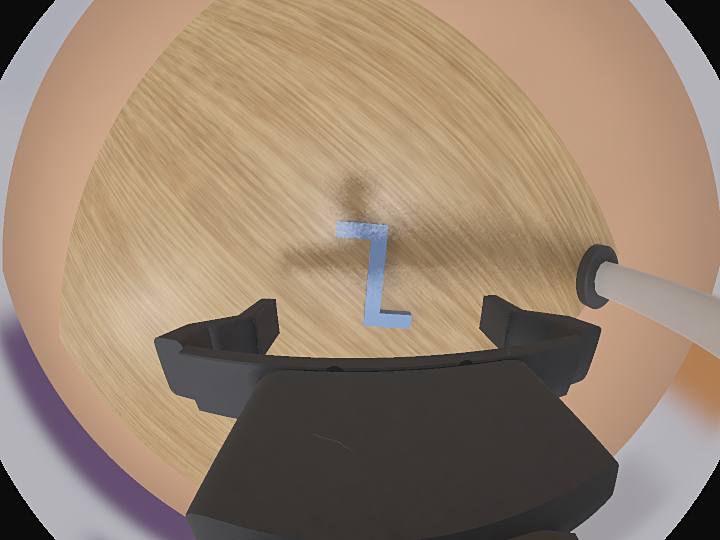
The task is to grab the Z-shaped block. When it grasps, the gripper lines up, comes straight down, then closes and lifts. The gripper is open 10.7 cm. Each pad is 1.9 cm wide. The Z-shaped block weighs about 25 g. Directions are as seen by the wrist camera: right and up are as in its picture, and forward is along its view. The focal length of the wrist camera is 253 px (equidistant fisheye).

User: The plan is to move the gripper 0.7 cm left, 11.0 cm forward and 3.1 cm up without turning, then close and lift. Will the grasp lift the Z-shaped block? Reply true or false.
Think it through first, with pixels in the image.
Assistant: Open fingertips: [308, 262] and [421, 261]
Their height above the table: 1.4 cm
Way in: clear.
Between the pads: nothing. They close 0.3 cm short of it.
Answer: false
